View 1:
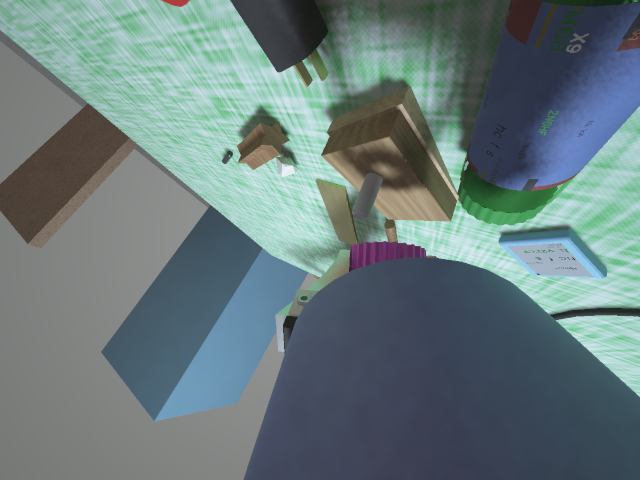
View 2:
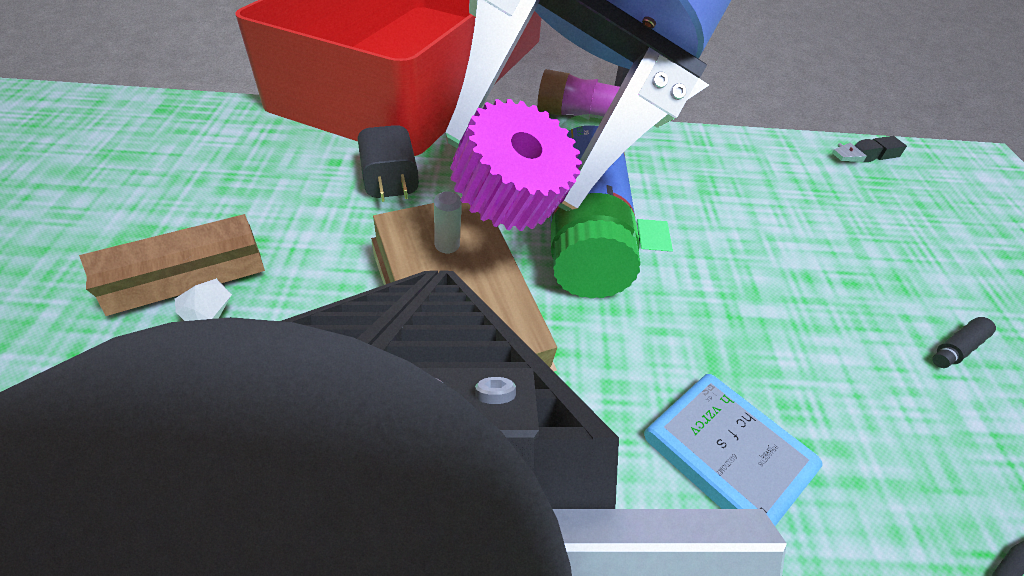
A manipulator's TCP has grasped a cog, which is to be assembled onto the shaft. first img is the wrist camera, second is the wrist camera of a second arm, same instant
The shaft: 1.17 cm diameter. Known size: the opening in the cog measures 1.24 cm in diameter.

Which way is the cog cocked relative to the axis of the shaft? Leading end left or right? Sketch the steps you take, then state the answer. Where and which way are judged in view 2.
Leading end at [504, 183]
20 mm back along its center line: [523, 150]
If it were straight, that would be at [509, 143]
The difference has a component of 14.9 px right
At about 2.72 px/mm, that's 14.9 / 2.72 = 5.5 mm
Its tail end leans asin(5.5 / 20) = 16° that way, so its leading end points left
Answer: left
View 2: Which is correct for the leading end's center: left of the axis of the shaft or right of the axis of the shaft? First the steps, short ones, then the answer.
Leading end at [504, 183], shaft at [447, 197]
Gap along the axis ≈ 15.6 mm
Pushed straight on, it lands at [501, 210]
Its miss has a component of 53.9 px right
Scale that way ≈ 2.39 px/mm
Offset = 53.9 / 2.39 = 22.6 mm
Answer: right
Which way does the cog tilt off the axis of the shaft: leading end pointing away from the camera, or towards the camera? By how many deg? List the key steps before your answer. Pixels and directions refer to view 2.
Leading end at [504, 183]
20 mm back along its center line: [523, 150]
If it were straight, that would be at [509, 143]
The difference has a component of 3.5 px towards the camera
At about 1.81 px/mm, that's 3.5 / 1.81 = 1.9 mm
Its tail end leans asin(1.9 / 20) = 5° that way, so its leading end points away from the camera
Answer: away, 5°
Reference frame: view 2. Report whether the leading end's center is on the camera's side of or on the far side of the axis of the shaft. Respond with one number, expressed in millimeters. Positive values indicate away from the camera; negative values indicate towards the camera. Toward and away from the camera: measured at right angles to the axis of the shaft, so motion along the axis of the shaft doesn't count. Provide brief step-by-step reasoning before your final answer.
View 2: leading end at [504, 183], shaft at [447, 197]
View 1: leading end at [386, 250], shaft at [359, 216]
Let g be the gap along the axis, d the offset away from view 2's camera, and s the offset to the right in view 2
s ≈ 22.5 mm
In view 2 it looks 6.3 mm out along the axis: 0.7 g + 0.71 d - 0.05 s = 6.3
In view 1 it looks 13.3 mm out along the axis: 0.94 g - 0.32 d - 0.13 s = 13.3
Solving: g = 15.6 mm, d = -4.9 mm
Answer: -4.9
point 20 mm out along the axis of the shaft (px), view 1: [348, 244]
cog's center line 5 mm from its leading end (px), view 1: [386, 258]
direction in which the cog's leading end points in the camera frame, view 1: [0.09, -0.97, 0.24]
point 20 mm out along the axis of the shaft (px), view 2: [448, 161]
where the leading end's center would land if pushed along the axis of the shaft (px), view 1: [394, 227]
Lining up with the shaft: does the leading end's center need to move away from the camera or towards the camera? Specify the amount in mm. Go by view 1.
away, 2.2 mm
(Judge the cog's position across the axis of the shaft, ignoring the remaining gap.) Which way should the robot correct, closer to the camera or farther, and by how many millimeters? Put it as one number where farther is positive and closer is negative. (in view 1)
+2.2 mm
